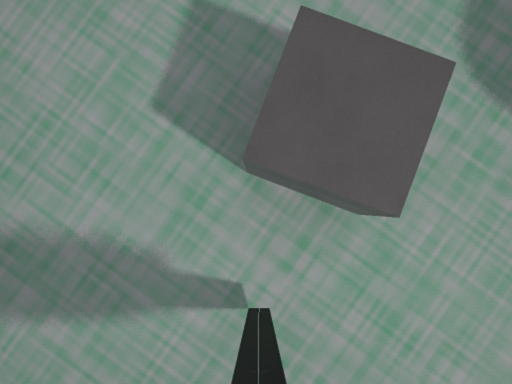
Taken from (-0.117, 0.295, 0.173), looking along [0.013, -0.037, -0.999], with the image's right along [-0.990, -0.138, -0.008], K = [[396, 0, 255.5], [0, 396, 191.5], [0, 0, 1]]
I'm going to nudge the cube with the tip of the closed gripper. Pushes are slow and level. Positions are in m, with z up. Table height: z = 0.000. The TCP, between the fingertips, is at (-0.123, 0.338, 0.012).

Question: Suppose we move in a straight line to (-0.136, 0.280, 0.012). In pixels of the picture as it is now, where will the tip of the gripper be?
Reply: (309, 177)

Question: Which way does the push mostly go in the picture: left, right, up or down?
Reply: up

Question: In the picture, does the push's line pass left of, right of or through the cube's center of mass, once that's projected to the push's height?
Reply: Through it

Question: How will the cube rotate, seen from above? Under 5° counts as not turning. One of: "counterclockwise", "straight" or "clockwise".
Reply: straight

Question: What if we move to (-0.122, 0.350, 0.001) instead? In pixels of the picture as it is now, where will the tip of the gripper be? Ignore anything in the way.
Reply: (253, 338)
